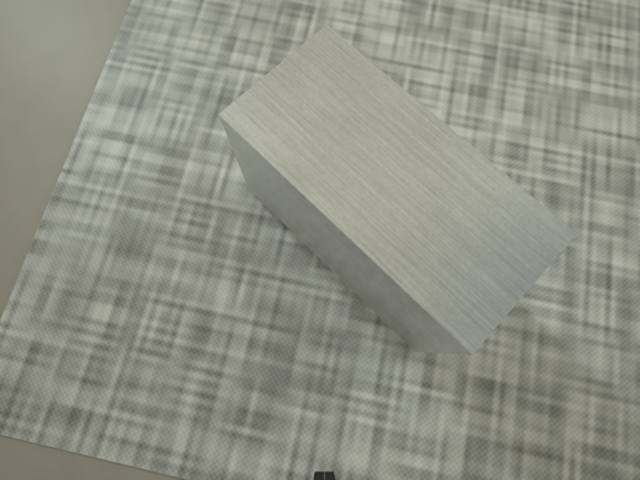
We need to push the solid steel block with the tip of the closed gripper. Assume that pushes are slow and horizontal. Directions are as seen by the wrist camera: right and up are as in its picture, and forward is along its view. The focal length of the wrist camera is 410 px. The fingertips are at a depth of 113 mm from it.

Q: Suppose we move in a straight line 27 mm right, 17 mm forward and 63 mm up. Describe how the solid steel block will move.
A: It slides, and turns counterclockwise by about 25° (seen from above).
